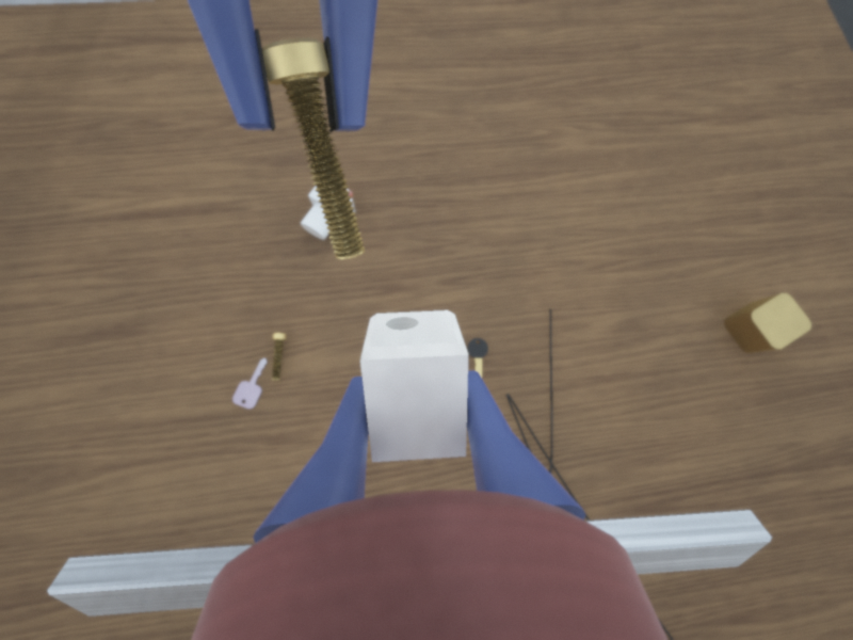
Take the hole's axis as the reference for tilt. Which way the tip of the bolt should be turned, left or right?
It should be turned to the left.

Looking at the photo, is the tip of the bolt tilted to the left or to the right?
To the right.

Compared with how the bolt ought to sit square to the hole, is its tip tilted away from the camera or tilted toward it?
Away from the camera

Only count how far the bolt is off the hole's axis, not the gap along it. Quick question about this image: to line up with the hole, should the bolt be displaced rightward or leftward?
It should be displaced rightward.

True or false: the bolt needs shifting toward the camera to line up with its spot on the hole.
True

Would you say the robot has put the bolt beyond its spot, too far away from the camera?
Yes

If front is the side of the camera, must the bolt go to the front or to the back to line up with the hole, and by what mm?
To the front, 2 mm.
